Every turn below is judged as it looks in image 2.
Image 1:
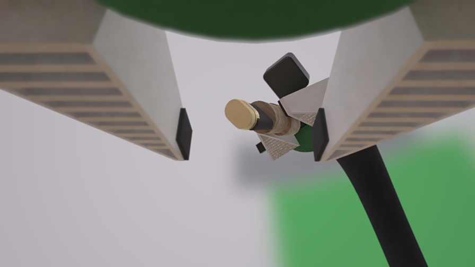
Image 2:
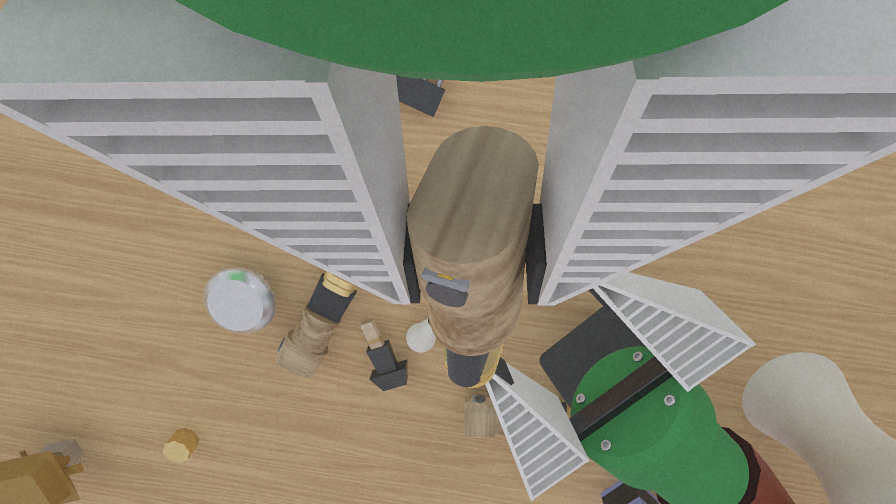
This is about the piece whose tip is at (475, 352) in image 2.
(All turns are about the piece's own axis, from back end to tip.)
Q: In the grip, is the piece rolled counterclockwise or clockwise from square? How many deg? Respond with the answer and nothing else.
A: 18.9° clockwise

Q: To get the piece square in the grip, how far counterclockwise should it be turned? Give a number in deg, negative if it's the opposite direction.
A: 18.9
